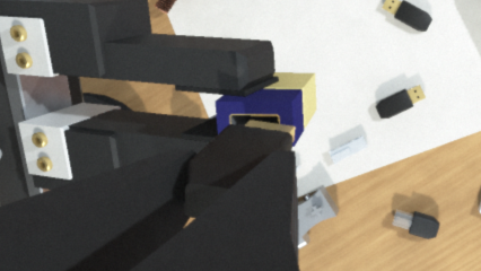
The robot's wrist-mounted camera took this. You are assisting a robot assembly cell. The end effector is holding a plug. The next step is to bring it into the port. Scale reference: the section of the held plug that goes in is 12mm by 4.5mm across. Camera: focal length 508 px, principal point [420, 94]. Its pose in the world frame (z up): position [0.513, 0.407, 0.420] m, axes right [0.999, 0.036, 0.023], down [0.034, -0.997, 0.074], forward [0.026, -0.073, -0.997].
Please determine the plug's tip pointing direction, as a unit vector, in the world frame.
[0.00, 0.20, -0.98]
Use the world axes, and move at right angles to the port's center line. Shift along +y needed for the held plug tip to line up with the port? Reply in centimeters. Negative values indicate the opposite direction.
0.14
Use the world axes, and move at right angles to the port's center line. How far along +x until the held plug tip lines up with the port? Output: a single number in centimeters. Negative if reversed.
-0.46
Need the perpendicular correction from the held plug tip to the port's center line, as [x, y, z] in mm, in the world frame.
[-4.6, 1.4, 0.3]
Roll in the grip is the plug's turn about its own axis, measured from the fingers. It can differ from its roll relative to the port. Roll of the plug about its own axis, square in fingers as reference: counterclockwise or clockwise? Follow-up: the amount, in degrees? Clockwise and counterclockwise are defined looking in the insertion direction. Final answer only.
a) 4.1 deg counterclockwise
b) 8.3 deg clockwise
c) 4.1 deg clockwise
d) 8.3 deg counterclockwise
b
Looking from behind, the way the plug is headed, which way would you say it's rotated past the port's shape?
Clockwise.
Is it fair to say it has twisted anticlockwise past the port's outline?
No
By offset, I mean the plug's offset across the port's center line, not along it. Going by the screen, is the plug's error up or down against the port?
The error is down on the screen.
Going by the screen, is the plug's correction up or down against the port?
The correction is up on the screen.
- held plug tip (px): [271, 130]
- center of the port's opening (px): [255, 124]
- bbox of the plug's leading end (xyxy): [248, 119, 295, 141]
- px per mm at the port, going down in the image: 3.6
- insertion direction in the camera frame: [-0.02, -0.27, 0.96]
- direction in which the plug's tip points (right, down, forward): [-0.02, -0.27, 0.96]
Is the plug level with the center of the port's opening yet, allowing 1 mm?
yes
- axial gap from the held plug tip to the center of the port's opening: 0.07 cm
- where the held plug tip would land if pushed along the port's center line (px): [272, 129]
